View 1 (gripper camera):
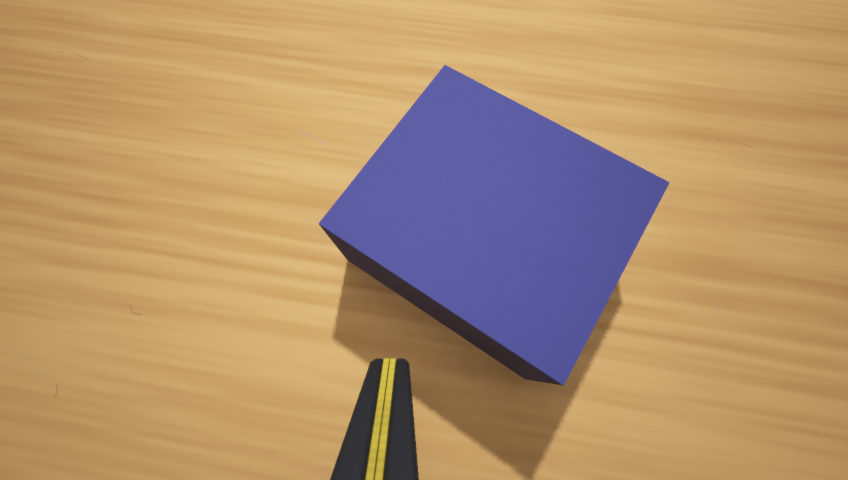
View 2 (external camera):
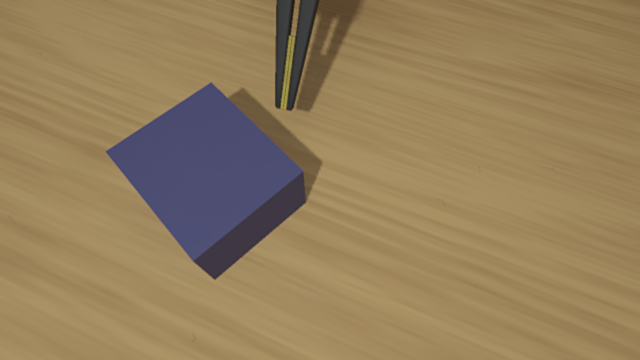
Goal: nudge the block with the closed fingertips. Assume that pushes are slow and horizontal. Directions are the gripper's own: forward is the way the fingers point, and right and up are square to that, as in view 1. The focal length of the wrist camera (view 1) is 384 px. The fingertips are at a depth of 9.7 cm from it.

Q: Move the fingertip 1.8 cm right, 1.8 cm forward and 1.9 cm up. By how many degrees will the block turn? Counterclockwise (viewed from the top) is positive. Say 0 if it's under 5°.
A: 0
